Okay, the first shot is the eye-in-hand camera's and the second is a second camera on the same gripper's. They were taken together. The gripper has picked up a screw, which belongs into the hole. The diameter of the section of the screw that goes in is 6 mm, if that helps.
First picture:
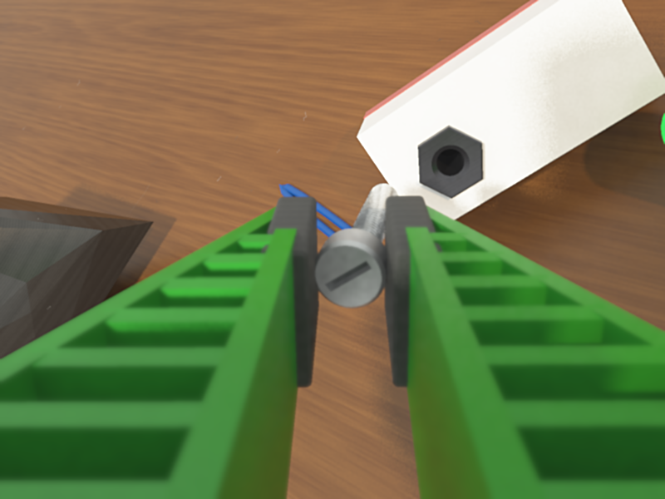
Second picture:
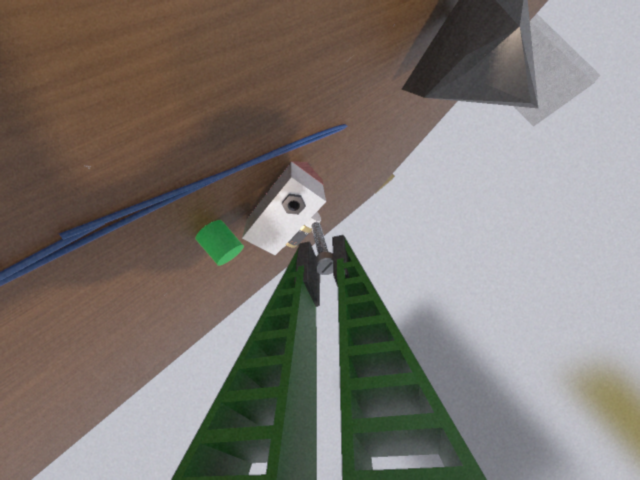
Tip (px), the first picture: [384, 197]
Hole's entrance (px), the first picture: [450, 163]
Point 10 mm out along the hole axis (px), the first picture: [451, 174]
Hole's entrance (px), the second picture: [293, 205]
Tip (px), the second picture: [315, 225]
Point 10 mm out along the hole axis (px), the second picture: [293, 213]
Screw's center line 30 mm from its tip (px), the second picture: [324, 256]
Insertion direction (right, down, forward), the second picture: [-0.09, -0.65, 0.76]
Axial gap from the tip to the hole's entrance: 29.5 mm
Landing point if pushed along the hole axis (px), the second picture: [312, 200]
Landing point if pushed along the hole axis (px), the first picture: [390, 163]

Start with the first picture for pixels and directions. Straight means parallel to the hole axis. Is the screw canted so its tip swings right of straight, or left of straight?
Right

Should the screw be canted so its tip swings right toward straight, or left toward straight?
Left

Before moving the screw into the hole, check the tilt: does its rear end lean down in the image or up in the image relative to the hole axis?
Down

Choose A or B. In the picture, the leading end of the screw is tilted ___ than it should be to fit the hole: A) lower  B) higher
B

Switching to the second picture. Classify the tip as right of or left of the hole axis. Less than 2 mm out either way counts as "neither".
Right

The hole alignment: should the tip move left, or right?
Left
